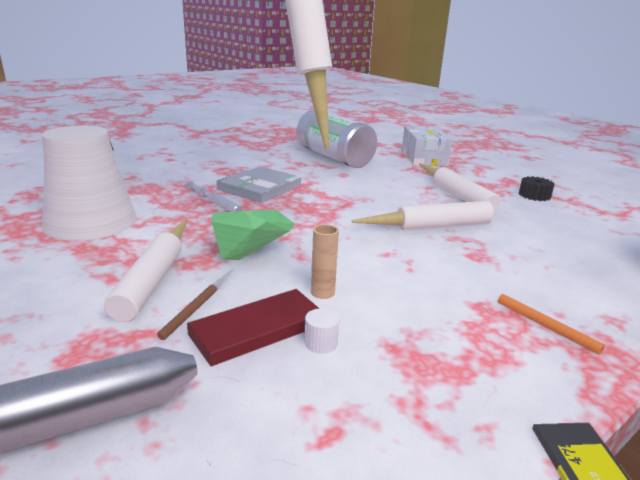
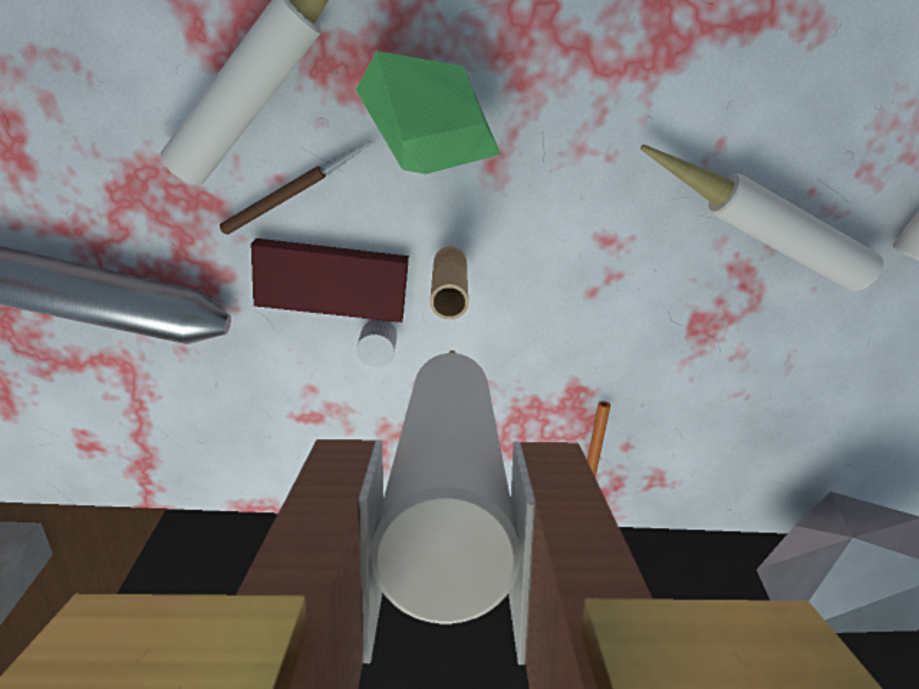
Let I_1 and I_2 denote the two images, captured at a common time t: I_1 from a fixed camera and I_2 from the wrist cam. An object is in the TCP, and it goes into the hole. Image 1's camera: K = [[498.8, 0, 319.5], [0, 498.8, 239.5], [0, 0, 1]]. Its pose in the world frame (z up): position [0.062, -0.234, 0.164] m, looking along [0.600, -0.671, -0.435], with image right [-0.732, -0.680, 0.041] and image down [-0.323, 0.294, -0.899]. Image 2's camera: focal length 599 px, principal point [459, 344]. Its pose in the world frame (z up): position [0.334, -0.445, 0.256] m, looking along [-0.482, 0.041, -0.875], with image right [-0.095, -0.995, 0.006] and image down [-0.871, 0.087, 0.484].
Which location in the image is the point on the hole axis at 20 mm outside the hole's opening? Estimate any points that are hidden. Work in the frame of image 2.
[448, 325]
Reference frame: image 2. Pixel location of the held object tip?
[452, 353]
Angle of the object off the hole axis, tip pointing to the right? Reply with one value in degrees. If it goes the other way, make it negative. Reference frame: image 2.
0
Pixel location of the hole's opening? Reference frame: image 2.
[449, 302]
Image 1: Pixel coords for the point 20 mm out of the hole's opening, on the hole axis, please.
[327, 197]
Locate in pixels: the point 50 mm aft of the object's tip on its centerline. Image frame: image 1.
[312, 54]
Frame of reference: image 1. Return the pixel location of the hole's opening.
[326, 229]
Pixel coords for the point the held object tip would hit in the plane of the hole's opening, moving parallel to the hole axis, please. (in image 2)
[452, 293]
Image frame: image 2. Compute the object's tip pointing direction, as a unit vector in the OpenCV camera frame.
[0.00, -0.20, 0.98]
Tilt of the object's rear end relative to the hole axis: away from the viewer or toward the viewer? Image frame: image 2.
toward
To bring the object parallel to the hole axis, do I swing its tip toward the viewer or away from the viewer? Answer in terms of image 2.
toward
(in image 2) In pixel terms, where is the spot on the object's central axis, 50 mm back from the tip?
[450, 398]
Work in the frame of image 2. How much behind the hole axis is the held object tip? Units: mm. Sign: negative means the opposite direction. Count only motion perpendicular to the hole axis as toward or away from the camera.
-3.9
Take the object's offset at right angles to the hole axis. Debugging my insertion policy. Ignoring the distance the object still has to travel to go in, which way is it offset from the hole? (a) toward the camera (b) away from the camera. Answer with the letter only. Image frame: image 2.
a
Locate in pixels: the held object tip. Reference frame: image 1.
[327, 148]
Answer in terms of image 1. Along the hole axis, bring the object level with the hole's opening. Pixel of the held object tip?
[323, 226]
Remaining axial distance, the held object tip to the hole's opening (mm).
47.0 mm
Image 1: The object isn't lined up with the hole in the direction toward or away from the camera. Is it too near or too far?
Too far
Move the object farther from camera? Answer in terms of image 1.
No
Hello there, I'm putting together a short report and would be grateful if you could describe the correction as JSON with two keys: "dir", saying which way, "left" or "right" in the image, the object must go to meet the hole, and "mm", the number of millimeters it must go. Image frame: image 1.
{"dir": "right", "mm": 1.6}
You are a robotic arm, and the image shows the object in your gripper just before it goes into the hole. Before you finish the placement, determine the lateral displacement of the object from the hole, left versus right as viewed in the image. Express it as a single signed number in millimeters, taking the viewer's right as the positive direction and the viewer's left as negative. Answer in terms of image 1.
-1.6 mm
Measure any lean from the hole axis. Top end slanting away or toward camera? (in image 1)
away
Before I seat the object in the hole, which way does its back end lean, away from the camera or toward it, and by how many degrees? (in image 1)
Away from the camera, by 13 degrees.
